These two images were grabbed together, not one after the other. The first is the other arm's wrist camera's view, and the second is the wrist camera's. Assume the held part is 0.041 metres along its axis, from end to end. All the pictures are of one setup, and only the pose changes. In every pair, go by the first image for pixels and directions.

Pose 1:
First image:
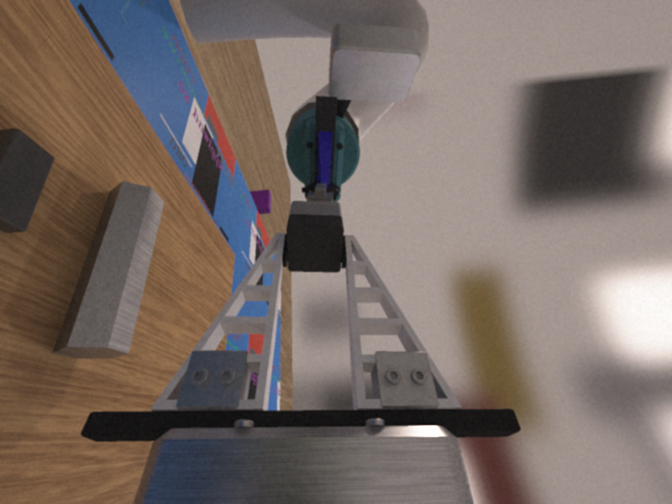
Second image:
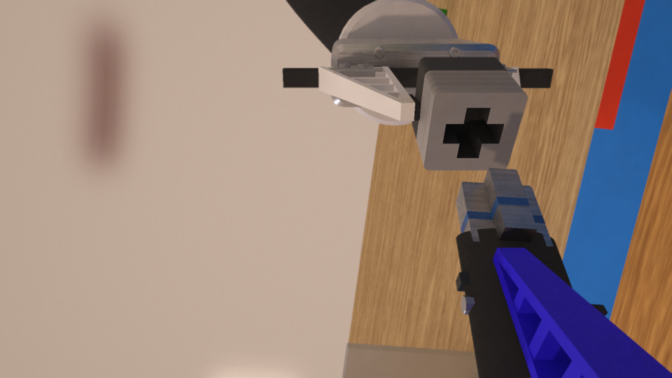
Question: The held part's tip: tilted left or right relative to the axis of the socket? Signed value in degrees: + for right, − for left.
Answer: -4
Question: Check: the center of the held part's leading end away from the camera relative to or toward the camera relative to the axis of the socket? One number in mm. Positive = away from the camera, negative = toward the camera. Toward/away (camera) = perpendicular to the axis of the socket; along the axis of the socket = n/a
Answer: 0.1
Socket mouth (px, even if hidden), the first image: (315, 223)

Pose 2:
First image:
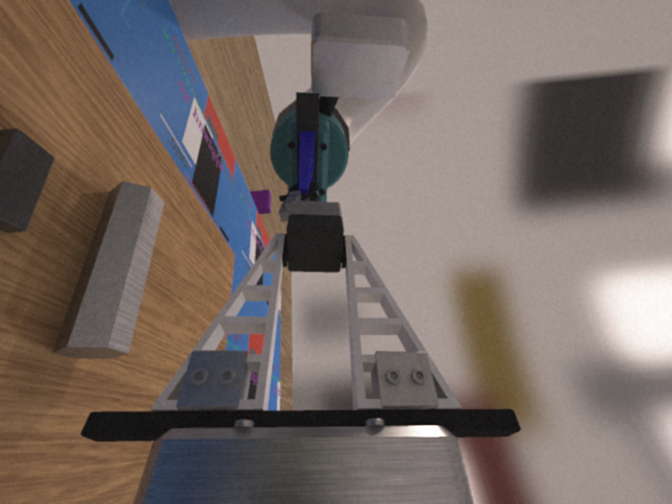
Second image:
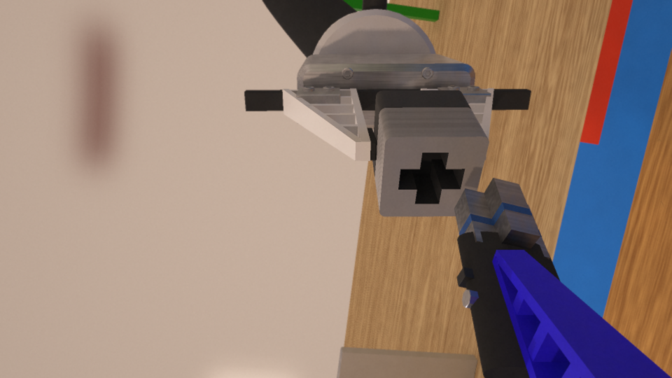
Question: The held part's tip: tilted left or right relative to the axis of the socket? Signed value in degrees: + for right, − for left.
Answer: -5
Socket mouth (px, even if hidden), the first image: (315, 223)

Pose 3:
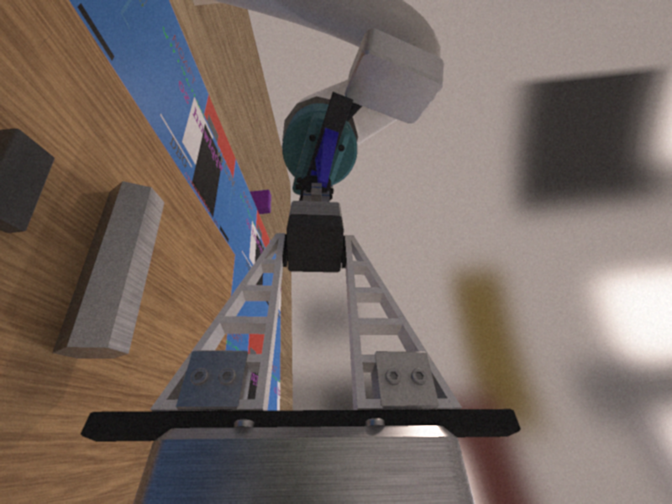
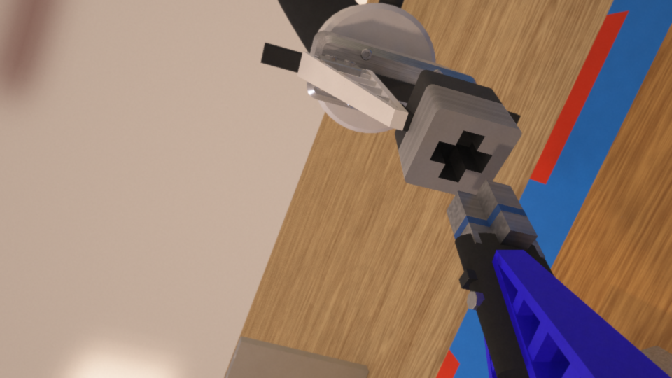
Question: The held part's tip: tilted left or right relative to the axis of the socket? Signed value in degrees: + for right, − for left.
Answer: 0
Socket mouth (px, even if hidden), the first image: (315, 223)

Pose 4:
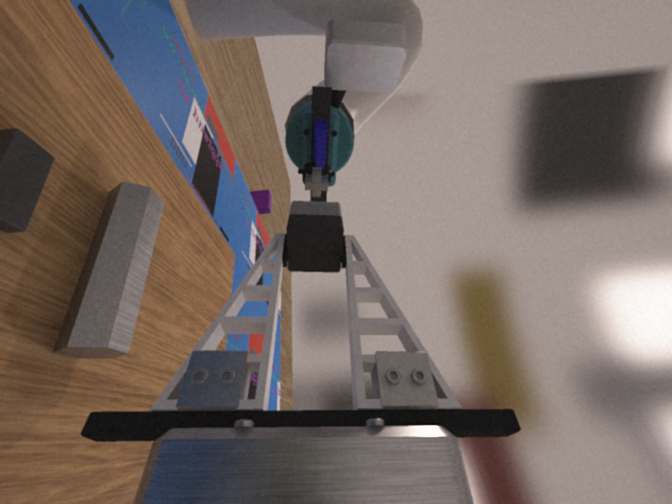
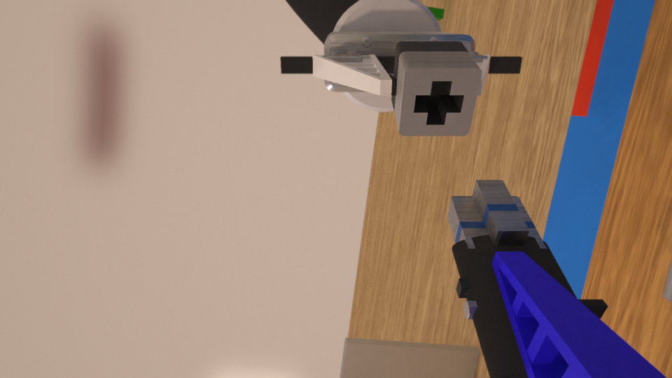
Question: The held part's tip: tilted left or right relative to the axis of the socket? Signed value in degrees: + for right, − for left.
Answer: 0
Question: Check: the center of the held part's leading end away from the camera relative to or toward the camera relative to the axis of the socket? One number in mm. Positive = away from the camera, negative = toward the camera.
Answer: 0.0
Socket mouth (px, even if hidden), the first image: (315, 223)
